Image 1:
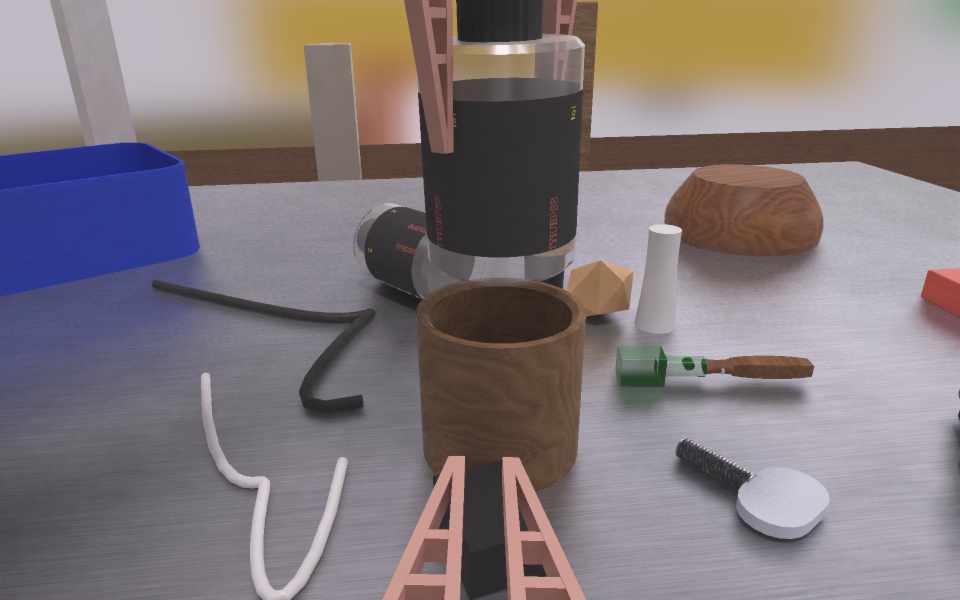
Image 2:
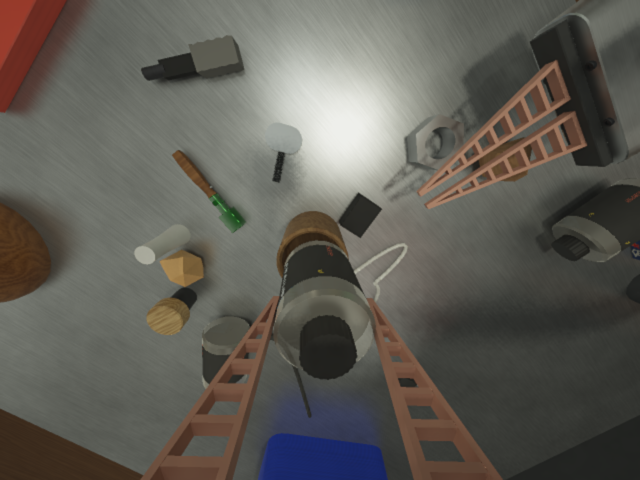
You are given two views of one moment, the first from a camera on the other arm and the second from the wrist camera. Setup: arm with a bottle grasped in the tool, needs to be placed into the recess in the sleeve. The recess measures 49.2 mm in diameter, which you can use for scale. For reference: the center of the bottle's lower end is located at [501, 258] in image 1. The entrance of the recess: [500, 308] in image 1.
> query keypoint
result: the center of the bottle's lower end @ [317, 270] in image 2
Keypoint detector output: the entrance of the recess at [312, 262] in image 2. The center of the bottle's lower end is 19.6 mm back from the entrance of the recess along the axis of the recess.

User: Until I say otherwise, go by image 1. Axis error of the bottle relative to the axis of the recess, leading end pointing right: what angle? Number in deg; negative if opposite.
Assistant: 1
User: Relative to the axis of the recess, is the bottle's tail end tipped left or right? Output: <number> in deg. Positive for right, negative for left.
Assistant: -1
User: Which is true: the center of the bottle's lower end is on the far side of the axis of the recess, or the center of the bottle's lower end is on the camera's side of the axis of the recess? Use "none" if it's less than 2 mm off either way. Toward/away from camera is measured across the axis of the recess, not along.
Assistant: Camera's side
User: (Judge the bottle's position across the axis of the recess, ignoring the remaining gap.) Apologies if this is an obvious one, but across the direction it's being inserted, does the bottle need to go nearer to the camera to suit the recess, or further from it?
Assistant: further
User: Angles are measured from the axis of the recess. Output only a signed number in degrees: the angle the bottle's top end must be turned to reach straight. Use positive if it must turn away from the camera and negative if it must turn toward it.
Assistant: 2
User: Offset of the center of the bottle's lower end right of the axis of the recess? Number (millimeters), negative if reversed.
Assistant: 0.3
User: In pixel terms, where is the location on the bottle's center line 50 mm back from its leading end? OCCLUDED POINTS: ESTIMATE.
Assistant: [500, 98]
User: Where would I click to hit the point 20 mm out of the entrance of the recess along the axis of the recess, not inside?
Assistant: [500, 252]
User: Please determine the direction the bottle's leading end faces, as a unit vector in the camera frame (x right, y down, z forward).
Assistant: [0.03, 0.90, 0.44]
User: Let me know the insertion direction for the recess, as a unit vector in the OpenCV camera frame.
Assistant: [0.01, 0.92, 0.40]
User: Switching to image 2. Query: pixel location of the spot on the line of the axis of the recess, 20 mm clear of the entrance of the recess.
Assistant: [312, 274]
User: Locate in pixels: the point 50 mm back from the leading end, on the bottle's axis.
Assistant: [322, 314]
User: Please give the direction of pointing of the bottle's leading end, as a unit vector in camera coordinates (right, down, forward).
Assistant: [-0.07, -0.33, 0.94]
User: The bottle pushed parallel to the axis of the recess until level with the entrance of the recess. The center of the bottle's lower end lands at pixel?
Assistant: [316, 259]
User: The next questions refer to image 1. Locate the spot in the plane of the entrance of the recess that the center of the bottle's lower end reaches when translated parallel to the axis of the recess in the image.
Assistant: [501, 313]
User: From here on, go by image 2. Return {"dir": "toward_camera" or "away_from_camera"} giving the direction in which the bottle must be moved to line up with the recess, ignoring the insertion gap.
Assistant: {"dir": "away_from_camera"}
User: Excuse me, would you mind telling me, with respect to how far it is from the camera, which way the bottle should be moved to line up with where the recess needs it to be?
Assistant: Farther from the camera
